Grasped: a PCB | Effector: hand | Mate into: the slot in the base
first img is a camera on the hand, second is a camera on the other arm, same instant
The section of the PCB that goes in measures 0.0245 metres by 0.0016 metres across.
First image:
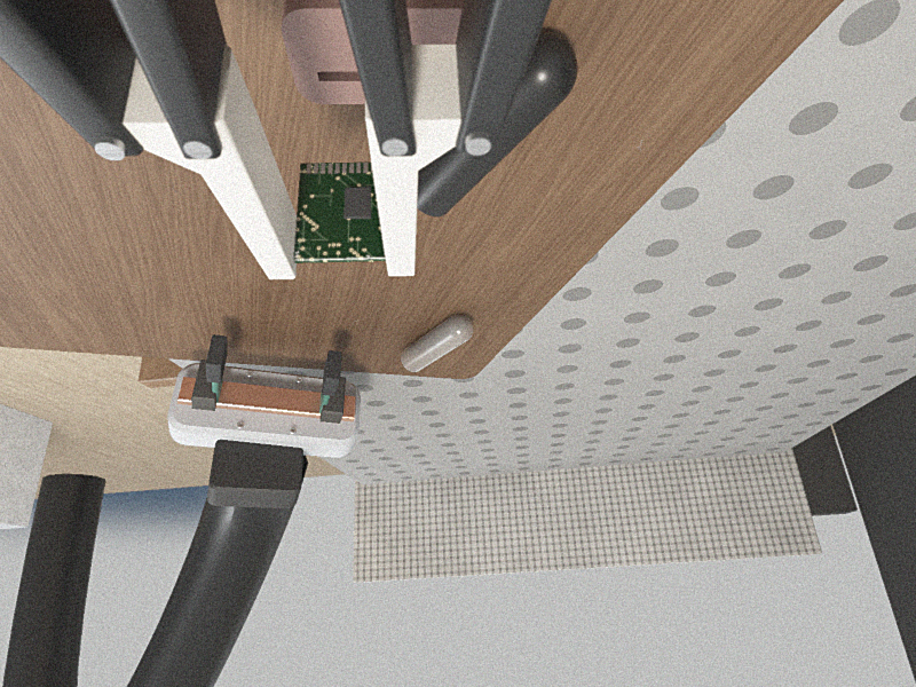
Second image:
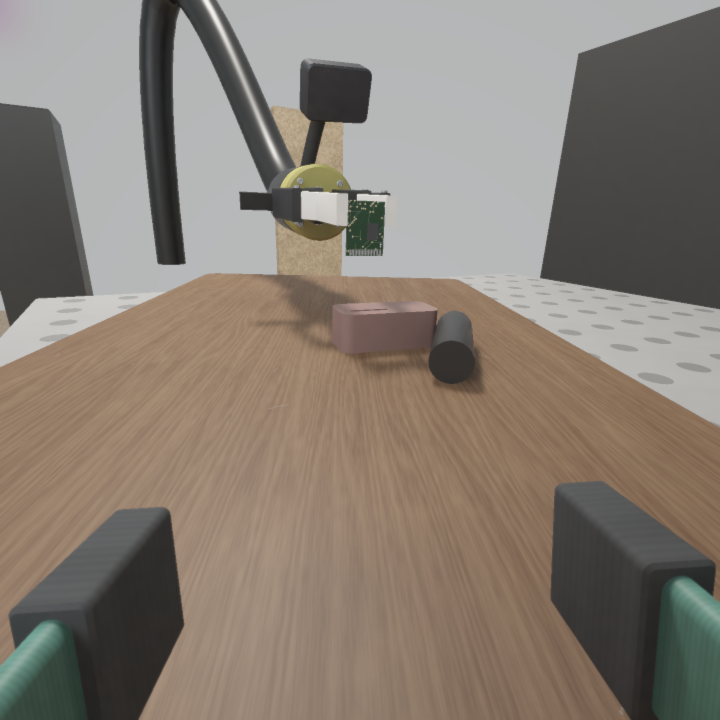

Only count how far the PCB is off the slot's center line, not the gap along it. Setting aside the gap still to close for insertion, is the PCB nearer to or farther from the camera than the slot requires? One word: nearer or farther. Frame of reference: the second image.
nearer
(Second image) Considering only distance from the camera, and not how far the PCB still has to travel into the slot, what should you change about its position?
Move it farther from the camera
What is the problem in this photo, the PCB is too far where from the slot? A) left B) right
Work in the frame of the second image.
A
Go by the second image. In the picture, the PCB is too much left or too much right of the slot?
Too much left
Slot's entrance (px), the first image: (361, 76)
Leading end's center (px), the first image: (344, 163)
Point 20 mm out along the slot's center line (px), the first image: (360, 125)
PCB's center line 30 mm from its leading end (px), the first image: (341, 252)
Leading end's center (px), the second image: (364, 256)
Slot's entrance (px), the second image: (369, 310)
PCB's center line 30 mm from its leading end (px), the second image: (365, 205)
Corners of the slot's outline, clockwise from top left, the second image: (349, 310), (386, 308), (388, 309), (350, 311)
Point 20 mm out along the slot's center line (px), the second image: (370, 279)
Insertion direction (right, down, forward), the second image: [-0.03, 0.94, 0.34]
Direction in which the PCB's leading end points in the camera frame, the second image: [-0.03, 0.94, 0.34]
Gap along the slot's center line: 35 mm
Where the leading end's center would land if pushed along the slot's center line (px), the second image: (362, 310)
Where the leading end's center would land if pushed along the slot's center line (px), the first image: (347, 75)
